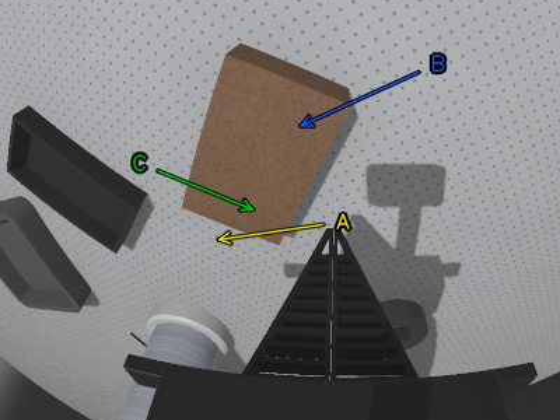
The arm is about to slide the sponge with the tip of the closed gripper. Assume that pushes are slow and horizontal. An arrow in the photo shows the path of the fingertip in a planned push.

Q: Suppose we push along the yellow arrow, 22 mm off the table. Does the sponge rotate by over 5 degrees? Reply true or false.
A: true
